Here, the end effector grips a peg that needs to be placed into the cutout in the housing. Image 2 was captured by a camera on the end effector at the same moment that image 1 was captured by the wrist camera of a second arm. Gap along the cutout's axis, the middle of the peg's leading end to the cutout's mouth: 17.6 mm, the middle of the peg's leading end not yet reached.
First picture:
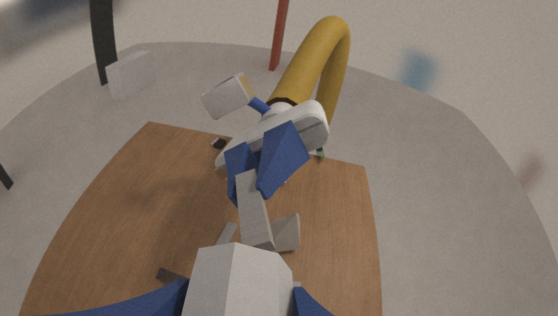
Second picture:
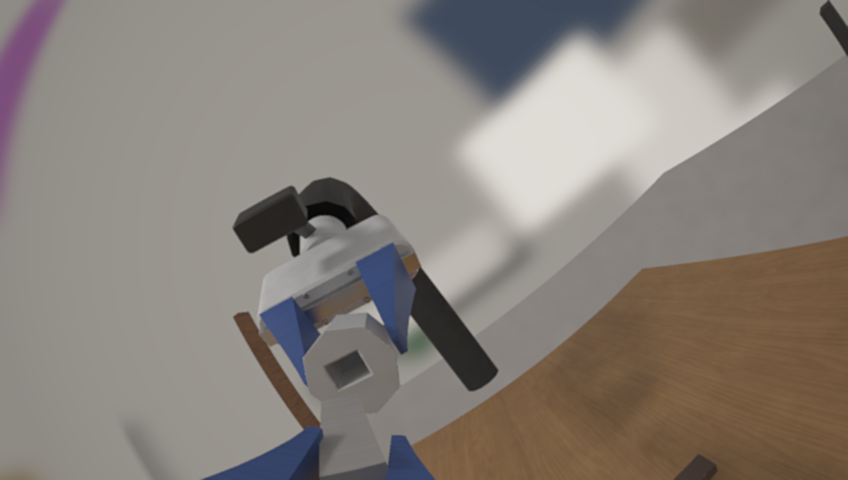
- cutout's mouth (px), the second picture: [347, 370]
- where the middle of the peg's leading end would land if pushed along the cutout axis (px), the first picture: [257, 277]
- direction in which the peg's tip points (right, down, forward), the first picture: [0.21, 0.56, -0.80]
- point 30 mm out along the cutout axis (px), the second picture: [340, 396]
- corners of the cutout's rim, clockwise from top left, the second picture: [323, 367], [357, 350], [371, 373], [338, 390]
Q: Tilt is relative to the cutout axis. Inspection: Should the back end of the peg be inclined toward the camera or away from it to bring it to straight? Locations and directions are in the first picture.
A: The back end should be inclined 2° away from the camera.
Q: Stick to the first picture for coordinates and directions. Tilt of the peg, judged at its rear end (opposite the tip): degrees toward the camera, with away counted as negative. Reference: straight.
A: 2°
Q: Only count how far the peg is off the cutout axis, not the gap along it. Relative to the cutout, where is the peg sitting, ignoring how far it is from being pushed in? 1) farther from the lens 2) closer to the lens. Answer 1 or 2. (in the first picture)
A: 1
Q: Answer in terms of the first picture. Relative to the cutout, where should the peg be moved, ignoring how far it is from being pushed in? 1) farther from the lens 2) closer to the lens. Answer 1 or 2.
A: 2
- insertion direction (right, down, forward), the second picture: [-0.15, 0.06, 0.99]
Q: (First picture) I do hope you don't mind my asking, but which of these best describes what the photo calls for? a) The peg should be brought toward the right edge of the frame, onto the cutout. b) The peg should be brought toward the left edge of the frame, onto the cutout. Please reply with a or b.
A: b
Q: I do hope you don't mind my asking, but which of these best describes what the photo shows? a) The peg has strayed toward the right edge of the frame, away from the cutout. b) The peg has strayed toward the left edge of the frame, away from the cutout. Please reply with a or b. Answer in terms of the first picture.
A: a
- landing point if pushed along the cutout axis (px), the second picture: [346, 392]
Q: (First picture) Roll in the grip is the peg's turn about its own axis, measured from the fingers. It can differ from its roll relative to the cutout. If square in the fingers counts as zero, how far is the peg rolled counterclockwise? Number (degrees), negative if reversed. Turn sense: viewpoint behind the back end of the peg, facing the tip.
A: +15
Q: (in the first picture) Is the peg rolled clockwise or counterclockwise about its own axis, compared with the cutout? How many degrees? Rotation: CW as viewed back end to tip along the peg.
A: clockwise, 17 degrees
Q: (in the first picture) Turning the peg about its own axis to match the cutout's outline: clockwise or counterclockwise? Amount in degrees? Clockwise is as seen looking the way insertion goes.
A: counterclockwise, 17 degrees
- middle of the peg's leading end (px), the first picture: [259, 249]
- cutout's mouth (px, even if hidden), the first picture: [243, 268]
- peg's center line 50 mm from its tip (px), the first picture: [249, 189]
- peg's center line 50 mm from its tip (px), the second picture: [353, 461]
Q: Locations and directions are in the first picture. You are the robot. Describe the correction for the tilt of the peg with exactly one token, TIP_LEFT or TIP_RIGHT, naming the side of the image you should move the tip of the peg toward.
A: TIP_LEFT
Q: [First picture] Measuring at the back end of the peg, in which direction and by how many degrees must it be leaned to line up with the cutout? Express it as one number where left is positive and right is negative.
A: -12°
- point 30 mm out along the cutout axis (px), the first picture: [248, 221]
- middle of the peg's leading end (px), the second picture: [342, 408]
